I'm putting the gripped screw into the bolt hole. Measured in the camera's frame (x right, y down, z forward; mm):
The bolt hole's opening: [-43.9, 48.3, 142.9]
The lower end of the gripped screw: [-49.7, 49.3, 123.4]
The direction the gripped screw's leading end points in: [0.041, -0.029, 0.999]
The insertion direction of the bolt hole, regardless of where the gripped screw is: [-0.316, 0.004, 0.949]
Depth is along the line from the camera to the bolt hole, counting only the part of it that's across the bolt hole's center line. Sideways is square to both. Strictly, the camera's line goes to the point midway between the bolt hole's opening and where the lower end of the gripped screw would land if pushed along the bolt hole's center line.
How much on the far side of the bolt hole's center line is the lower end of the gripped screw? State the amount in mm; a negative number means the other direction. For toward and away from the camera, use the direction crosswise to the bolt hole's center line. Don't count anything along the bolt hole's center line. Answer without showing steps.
1.6

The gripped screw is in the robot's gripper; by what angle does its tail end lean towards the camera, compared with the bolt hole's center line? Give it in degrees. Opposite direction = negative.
-3

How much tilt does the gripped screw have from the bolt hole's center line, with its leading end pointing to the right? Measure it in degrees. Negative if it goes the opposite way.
21

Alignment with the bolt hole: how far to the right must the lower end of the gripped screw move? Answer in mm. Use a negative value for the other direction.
11.7
